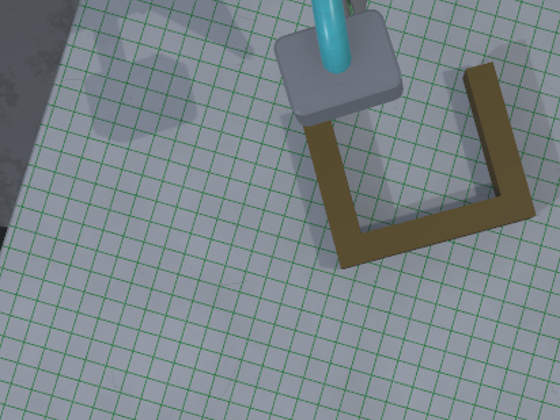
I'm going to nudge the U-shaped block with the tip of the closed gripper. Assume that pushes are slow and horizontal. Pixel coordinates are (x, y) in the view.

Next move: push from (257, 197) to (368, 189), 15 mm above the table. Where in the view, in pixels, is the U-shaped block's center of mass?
(422, 186)

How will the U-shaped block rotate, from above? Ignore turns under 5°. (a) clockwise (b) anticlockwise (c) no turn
c
